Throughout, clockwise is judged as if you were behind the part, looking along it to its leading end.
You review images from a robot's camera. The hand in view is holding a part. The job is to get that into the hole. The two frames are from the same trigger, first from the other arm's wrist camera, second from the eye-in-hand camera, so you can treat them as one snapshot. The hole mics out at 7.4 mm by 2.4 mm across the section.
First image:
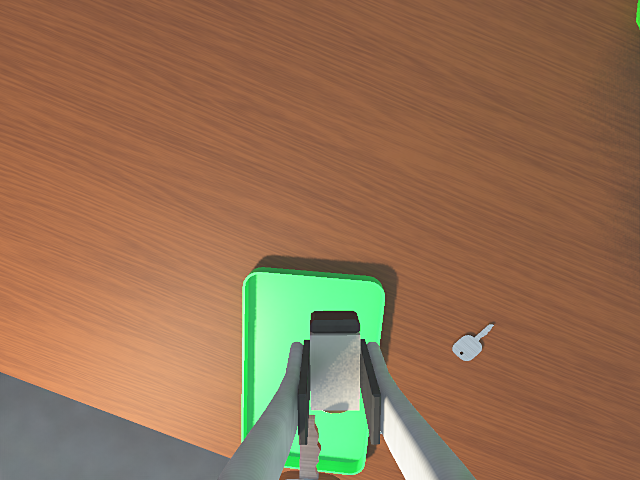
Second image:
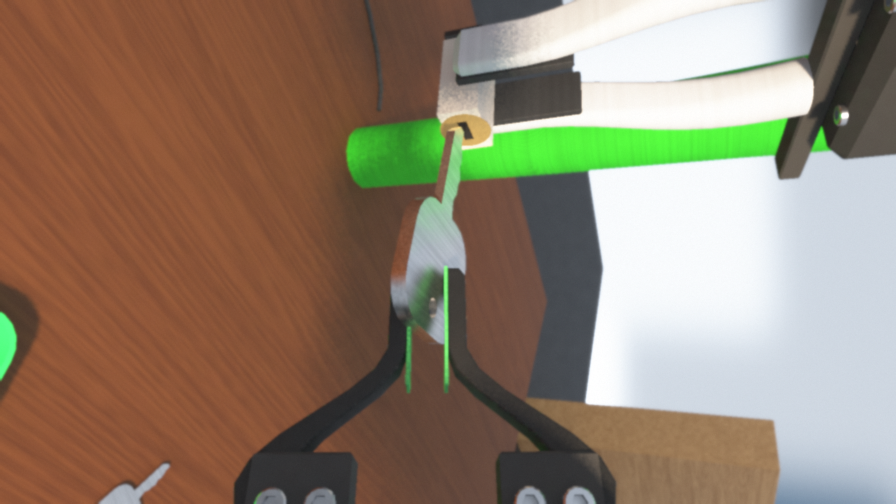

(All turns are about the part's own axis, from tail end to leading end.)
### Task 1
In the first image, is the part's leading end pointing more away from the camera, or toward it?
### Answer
Toward
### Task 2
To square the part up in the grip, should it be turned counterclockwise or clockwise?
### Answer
Clockwise
